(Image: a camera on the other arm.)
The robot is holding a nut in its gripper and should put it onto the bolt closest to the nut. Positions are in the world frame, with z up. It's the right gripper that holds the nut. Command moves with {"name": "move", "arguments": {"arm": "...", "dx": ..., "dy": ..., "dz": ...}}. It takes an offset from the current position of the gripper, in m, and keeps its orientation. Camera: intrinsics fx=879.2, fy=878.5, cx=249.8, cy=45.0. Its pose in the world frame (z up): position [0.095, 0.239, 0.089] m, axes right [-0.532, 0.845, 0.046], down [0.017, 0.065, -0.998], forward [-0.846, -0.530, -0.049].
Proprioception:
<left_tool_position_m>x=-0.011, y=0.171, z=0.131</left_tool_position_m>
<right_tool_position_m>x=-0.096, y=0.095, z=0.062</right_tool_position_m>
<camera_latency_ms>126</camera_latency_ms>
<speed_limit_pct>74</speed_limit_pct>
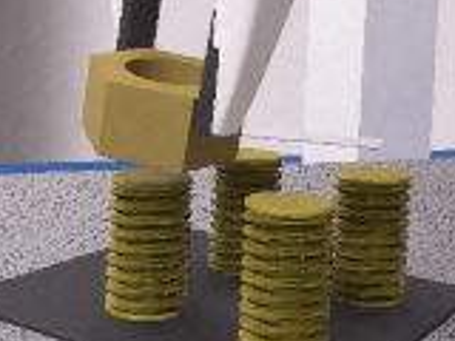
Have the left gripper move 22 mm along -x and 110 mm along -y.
{"name": "move", "arguments": {"arm": "left", "dx": -0.022, "dy": -0.110, "dz": 0.000}}

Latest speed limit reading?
74%
